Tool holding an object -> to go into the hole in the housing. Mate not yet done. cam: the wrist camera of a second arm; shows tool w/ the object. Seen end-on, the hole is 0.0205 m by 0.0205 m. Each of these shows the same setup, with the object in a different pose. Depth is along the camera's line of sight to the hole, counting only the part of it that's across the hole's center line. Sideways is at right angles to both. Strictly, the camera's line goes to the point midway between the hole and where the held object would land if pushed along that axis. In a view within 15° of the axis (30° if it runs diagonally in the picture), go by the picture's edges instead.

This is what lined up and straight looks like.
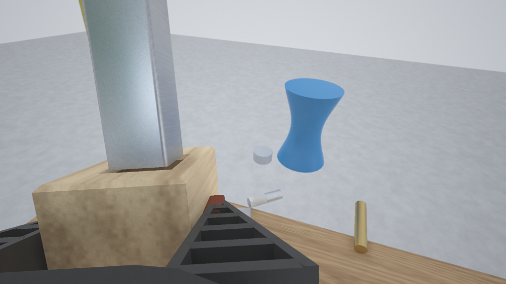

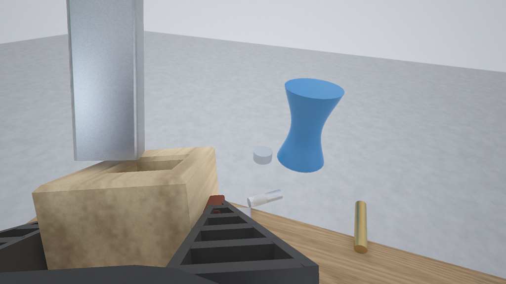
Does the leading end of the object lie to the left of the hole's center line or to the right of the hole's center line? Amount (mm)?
Left, 11.7 mm
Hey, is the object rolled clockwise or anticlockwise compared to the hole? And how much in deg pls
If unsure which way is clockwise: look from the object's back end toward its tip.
Anticlockwise, 16.7°
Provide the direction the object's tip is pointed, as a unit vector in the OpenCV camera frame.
[-0.05, 0.99, 0.13]
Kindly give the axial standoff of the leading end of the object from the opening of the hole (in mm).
2.9 mm

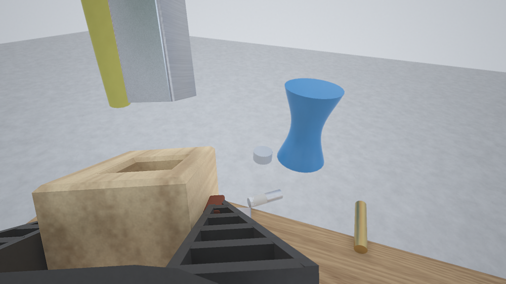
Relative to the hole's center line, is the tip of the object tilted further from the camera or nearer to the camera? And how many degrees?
Further, 7.4°
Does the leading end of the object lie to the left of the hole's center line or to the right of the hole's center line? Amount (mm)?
Right, 8.1 mm
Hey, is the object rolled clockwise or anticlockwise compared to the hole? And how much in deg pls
Clockwise, 14.0°
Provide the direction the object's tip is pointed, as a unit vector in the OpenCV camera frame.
[0.05, 0.96, 0.29]
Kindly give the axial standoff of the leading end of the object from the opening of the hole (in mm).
23.5 mm

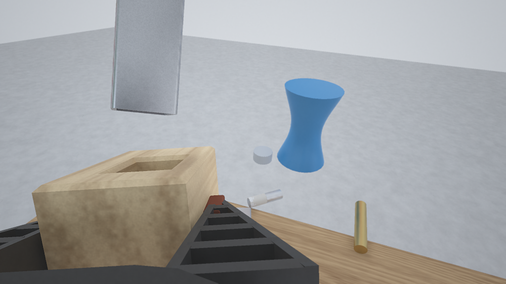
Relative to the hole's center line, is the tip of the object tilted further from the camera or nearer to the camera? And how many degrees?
Nearer, 2.6°
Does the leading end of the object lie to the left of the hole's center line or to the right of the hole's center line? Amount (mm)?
0.0 mm
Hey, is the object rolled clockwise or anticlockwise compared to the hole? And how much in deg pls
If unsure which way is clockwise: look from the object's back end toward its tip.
Anticlockwise, 28.8°
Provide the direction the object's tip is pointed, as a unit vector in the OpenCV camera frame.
[-0.08, 1.00, 0.04]
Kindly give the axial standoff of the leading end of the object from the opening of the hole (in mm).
18.6 mm

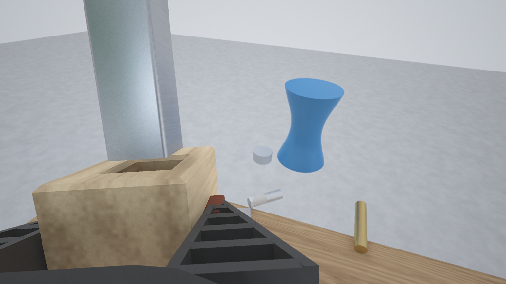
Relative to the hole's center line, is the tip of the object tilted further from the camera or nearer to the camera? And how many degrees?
Nearer, 0.1°
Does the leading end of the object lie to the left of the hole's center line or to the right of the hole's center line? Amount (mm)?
Right, 0.2 mm
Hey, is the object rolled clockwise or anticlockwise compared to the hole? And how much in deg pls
0.0°
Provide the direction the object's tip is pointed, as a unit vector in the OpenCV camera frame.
[0.06, 0.99, 0.15]
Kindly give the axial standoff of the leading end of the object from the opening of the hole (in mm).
3.5 mm

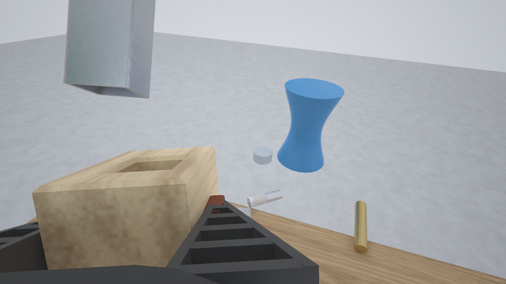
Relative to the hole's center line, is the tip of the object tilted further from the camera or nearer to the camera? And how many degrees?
Nearer, 5.0°
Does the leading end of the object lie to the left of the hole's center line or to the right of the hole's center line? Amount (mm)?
Left, 9.2 mm
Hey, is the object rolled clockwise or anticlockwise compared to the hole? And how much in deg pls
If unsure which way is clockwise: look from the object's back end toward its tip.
Anticlockwise, 4.2°
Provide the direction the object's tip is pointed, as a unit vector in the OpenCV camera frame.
[-0.06, 1.00, 0.00]
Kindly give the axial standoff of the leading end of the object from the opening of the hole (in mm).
26.5 mm

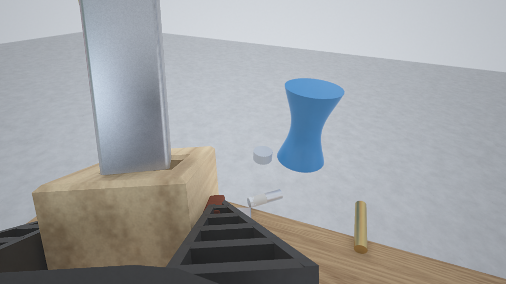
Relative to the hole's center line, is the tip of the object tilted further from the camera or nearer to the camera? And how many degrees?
Further, 1.0°
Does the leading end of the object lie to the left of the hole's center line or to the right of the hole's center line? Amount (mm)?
Left, 3.1 mm
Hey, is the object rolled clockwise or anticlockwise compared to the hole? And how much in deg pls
Anticlockwise, 16.5°
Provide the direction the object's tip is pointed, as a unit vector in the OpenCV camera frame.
[0.02, 0.99, 0.16]
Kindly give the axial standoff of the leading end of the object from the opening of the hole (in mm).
0.6 mm

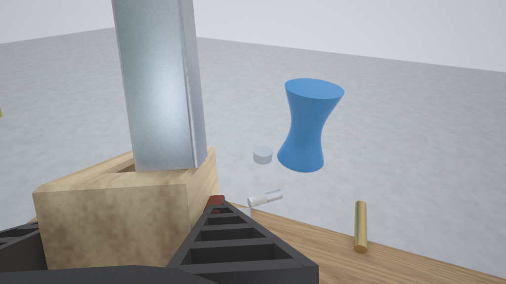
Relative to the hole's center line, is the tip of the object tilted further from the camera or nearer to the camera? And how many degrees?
Nearer, 0.7°
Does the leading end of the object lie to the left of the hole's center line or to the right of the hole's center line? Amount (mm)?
Right, 8.5 mm
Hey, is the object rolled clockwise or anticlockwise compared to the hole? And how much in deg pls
Anticlockwise, 1.0°
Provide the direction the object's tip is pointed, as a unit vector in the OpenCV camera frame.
[0.07, 0.99, 0.14]
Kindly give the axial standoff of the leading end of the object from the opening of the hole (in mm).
0.3 mm
